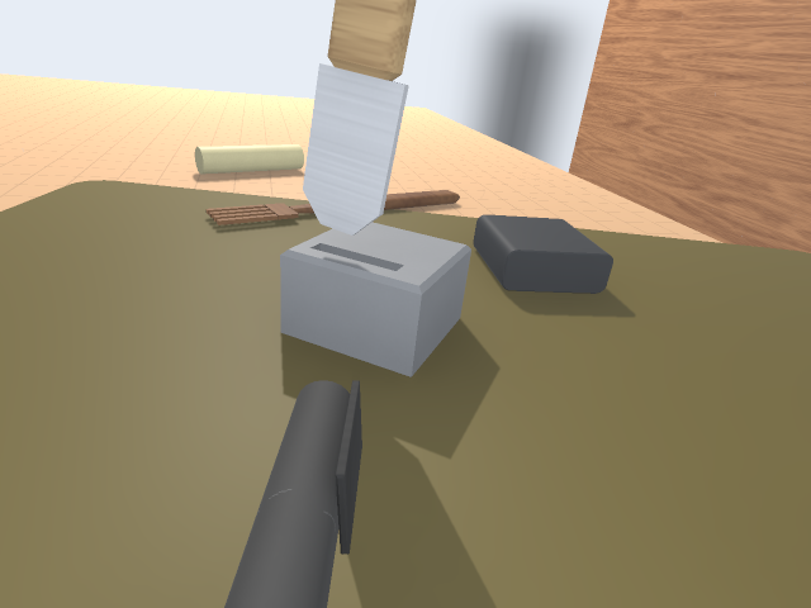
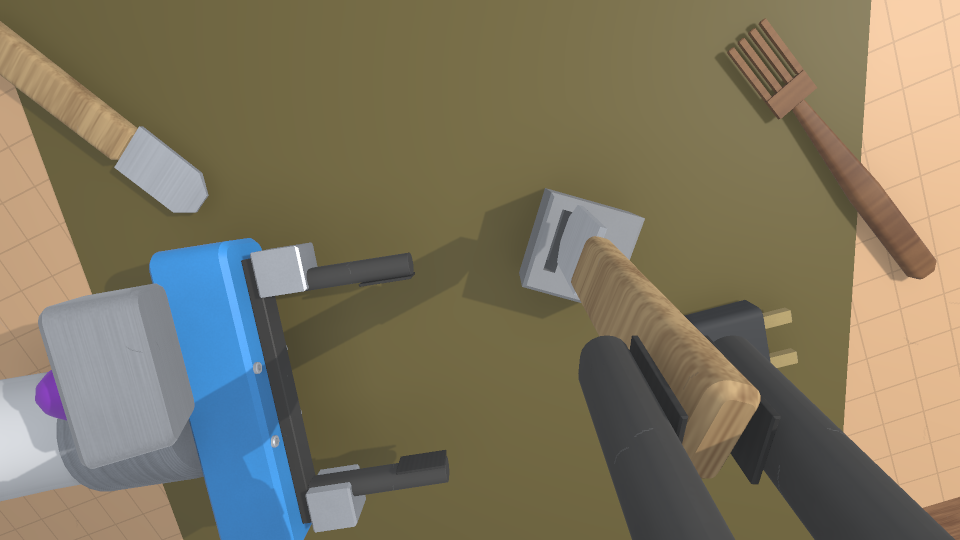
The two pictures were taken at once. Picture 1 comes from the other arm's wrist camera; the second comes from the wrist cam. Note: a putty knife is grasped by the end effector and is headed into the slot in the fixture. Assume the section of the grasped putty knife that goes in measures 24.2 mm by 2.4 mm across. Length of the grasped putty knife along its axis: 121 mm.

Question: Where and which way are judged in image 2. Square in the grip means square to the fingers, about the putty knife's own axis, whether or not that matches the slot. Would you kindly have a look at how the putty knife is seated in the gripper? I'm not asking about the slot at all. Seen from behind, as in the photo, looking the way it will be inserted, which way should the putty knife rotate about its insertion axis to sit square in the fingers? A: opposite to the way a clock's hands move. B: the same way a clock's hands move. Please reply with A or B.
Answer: A
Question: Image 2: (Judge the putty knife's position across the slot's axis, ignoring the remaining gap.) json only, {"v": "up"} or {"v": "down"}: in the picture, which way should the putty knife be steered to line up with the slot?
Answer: {"v": "down"}
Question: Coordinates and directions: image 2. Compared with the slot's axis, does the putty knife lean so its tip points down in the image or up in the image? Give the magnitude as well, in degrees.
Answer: 6.2° up
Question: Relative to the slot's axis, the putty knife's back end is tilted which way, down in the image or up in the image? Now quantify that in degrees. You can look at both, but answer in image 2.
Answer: 6.2° down
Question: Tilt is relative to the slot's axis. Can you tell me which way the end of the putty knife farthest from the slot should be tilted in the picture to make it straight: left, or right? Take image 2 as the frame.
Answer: Left
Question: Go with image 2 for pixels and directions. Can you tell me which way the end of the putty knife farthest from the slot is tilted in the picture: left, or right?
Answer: Right
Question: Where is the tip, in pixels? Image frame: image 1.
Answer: [337, 229]
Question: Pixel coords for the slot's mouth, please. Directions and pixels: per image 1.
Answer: [356, 256]
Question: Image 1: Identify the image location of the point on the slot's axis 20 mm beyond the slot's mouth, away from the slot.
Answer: [360, 185]
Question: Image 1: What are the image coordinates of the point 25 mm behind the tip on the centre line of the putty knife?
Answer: [352, 137]
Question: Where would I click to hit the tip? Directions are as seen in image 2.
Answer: [566, 229]
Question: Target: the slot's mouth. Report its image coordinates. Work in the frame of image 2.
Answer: [558, 241]
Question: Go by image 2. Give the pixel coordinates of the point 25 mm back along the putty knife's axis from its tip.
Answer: [579, 248]
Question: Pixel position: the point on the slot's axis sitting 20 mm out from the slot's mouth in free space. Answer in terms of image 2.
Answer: [565, 251]
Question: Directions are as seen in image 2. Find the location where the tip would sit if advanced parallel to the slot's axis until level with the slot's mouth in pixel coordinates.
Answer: [563, 227]
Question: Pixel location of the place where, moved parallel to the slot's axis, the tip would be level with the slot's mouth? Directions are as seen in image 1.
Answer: [336, 250]
